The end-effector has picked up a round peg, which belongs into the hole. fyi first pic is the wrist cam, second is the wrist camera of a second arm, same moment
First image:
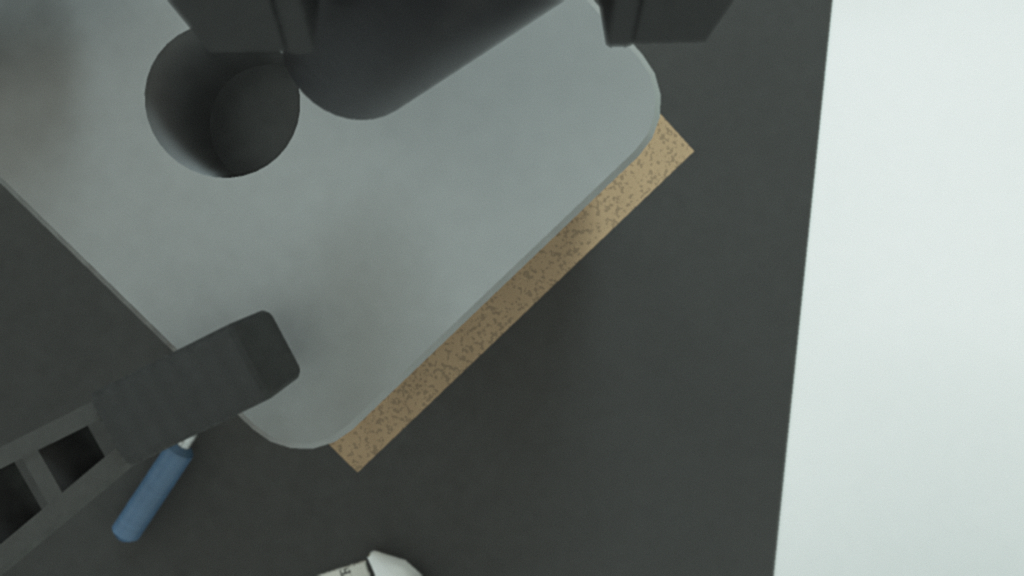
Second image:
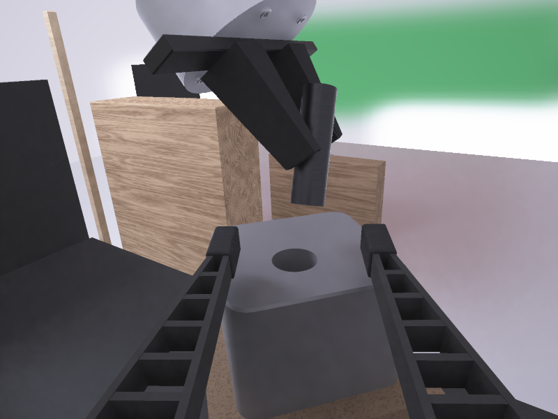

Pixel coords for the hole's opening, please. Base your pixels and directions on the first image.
[222, 101]
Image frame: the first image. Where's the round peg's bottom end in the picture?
[356, 46]
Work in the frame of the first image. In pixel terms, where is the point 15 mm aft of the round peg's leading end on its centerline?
[393, 3]
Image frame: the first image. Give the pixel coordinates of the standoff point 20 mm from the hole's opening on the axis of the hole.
[160, 68]
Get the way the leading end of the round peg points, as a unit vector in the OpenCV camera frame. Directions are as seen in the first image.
[-0.41, -0.03, 0.91]
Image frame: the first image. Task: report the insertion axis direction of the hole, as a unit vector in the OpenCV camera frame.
[-0.06, -0.08, 1.00]
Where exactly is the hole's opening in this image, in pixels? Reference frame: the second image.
[294, 259]
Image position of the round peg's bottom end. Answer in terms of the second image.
[307, 204]
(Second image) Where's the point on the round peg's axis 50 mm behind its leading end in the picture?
[319, 92]
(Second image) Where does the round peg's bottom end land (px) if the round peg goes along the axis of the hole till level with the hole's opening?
[307, 239]
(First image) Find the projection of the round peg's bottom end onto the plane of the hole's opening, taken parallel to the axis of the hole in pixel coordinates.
[375, 78]
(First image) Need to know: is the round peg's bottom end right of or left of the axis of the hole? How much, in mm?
right, 19.4 mm
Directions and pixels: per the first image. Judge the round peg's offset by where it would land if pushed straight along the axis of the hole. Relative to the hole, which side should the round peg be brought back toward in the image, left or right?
Left
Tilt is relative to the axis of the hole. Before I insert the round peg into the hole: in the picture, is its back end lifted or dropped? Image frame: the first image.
Lifted
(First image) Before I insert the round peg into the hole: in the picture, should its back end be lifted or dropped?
Dropped
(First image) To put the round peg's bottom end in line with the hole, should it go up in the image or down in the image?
down
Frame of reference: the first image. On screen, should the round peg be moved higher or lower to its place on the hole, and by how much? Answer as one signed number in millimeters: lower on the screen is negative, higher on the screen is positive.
-3.0 mm
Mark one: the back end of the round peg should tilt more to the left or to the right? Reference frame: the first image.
left
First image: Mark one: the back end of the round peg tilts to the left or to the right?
right
